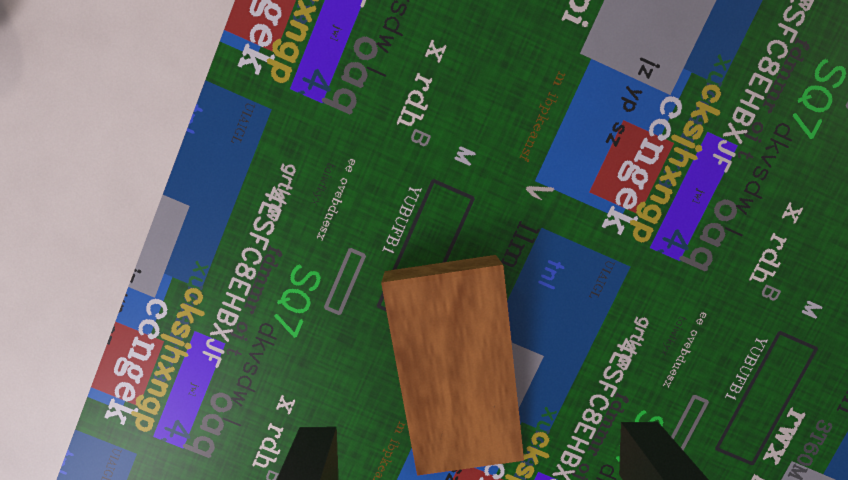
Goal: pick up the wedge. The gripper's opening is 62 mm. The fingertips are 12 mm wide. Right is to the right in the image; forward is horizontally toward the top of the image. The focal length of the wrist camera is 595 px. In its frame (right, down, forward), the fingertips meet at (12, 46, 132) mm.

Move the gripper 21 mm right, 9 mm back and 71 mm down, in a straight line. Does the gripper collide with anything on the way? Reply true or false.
false

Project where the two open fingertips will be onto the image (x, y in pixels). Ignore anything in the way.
(429, 371) and (610, 369)

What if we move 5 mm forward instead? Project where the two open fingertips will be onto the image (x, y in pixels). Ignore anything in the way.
(338, 428) and (618, 423)

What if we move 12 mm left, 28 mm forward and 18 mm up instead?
(255, 357) and (589, 352)

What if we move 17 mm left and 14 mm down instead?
(278, 420) and (530, 416)

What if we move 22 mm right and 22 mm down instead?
(436, 406) and (675, 402)

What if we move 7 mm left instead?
(305, 449) and (584, 444)

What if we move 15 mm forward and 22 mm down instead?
(349, 348) and (591, 345)

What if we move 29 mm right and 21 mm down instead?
(463, 407) and (703, 404)

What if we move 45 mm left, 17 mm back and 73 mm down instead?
(238, 390) and (417, 387)
